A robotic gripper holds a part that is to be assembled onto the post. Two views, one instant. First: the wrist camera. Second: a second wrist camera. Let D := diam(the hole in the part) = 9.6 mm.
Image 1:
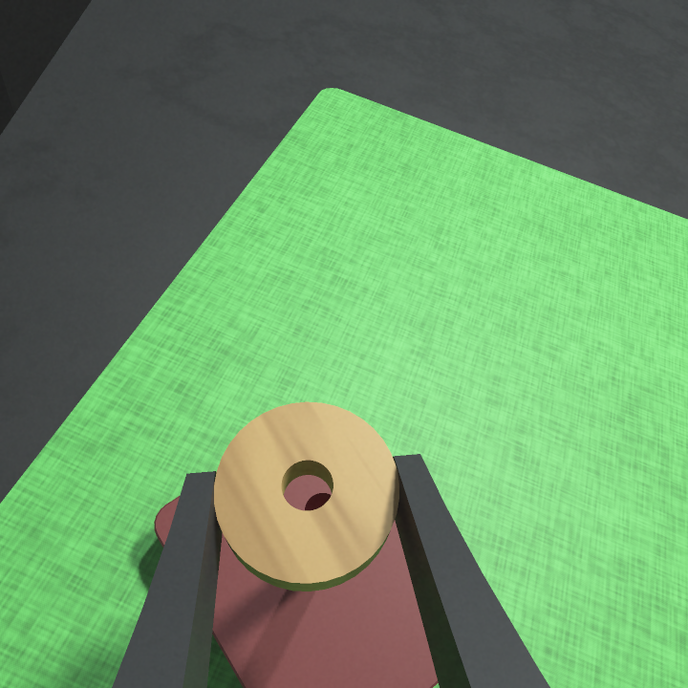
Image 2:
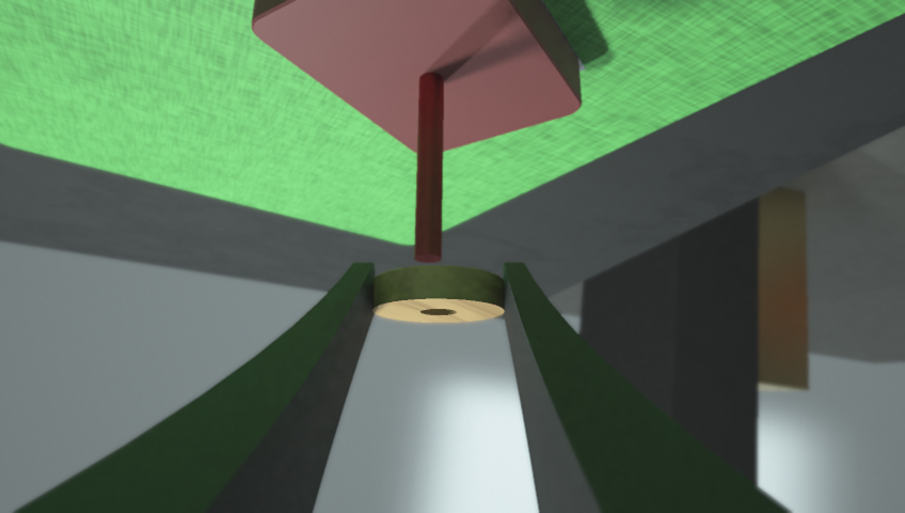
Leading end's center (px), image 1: [307, 498]
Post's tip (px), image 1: [322, 510]
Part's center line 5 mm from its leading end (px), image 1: [307, 490]
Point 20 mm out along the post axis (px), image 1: [325, 482]
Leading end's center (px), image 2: [438, 281]
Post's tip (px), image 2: [427, 258]
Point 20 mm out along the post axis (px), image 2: [426, 333]
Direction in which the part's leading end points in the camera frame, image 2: [0.00, -0.96, 0.28]
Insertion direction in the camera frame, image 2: [0.00, -0.95, 0.32]
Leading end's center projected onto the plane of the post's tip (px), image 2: [439, 260]
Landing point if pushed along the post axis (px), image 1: [307, 506]
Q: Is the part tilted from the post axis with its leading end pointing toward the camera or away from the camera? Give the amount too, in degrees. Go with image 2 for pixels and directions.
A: 3° toward
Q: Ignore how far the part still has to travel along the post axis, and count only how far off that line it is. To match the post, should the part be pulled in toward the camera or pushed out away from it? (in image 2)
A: Pulled in
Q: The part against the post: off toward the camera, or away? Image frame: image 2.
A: away
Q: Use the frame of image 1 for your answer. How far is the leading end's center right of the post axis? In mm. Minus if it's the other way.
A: -3.1
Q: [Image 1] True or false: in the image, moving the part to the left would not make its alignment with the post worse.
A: False
